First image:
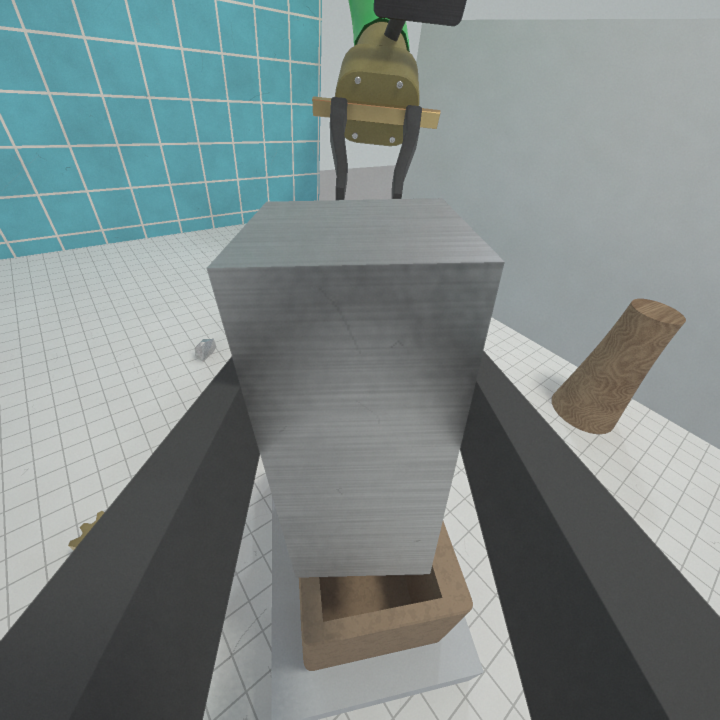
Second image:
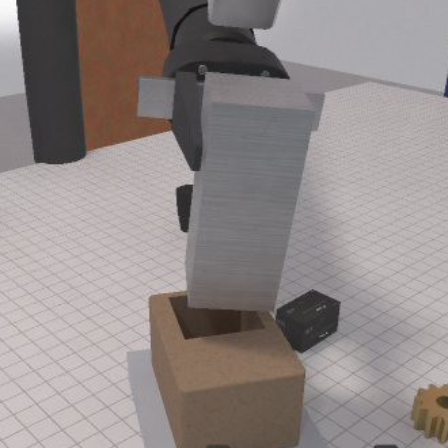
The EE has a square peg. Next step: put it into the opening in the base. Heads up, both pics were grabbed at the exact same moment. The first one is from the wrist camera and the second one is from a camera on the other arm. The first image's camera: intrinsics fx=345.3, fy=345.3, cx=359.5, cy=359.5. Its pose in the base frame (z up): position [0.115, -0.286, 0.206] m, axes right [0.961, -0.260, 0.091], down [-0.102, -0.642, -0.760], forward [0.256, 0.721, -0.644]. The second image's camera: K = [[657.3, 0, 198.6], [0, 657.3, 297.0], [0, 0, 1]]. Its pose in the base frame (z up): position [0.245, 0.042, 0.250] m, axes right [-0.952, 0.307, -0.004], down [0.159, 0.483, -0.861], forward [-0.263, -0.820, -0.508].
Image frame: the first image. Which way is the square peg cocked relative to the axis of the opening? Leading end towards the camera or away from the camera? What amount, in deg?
2 degrees towards
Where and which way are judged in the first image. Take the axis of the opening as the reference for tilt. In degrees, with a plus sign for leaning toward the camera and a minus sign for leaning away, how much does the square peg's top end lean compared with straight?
-2°
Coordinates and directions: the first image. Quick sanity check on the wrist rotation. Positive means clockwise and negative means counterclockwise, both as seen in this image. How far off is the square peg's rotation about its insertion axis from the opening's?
10°
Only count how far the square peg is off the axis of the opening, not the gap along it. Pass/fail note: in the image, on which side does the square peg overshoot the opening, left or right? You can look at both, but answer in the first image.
Left
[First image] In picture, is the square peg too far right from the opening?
No
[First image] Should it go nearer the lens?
Yes
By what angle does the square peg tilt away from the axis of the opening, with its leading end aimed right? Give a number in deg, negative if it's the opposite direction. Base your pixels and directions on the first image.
7
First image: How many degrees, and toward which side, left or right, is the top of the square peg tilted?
7 degrees, left
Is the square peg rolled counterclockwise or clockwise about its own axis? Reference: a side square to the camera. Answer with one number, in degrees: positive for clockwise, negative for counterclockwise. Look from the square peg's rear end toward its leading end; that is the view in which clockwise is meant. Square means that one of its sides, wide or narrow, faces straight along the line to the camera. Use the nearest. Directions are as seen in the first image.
0
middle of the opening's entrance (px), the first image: (371, 544)
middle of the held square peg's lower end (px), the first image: (361, 512)
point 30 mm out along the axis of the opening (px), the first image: (382, 507)
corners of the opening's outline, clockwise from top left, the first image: (312, 500), (408, 487), (442, 597), (323, 622)
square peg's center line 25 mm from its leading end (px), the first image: (360, 469)
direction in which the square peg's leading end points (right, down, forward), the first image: [0.01, 0.81, 0.59]
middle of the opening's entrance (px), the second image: (215, 312)
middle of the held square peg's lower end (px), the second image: (227, 285)
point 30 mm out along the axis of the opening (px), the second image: (215, 261)
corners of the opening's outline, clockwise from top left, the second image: (168, 297), (242, 288), (265, 328), (184, 339)
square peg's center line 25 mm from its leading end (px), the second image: (233, 243)
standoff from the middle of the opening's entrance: 18 mm
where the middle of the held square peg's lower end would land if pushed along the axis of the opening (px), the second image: (226, 315)
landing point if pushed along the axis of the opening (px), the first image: (357, 534)
